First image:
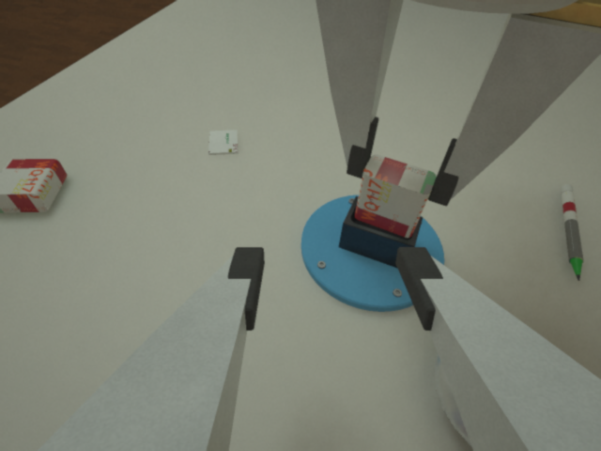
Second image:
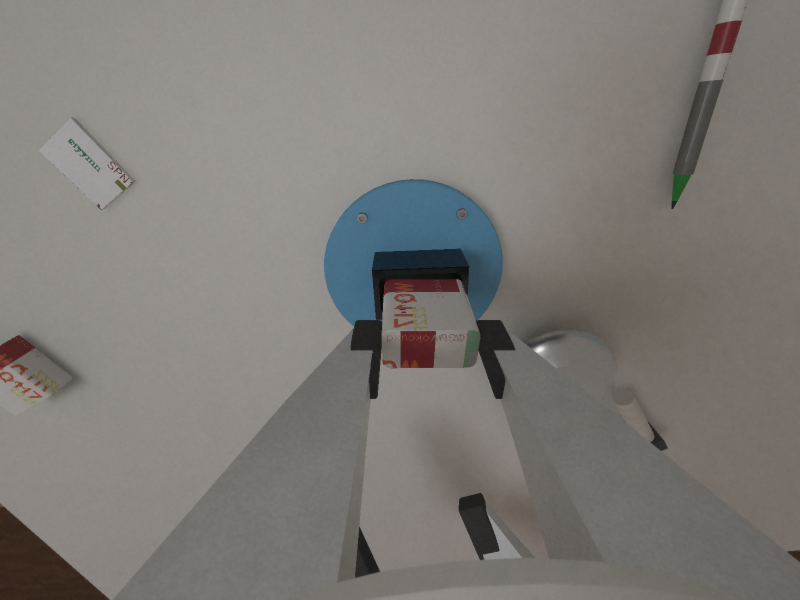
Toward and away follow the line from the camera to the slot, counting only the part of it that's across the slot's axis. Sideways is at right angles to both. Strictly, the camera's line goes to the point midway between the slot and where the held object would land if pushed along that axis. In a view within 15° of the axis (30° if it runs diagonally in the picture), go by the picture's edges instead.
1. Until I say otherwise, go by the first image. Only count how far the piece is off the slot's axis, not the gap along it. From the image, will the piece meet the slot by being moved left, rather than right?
Yes
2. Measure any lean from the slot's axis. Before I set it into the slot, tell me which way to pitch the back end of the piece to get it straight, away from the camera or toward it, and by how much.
Away from the camera by 4°
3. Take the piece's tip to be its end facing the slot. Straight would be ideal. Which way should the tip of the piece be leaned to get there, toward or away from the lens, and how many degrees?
Toward the lens, 4°
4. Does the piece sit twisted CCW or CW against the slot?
It sits twisted 2° CW.
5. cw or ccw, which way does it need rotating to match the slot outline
ccw
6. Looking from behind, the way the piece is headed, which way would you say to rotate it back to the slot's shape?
Counterclockwise.
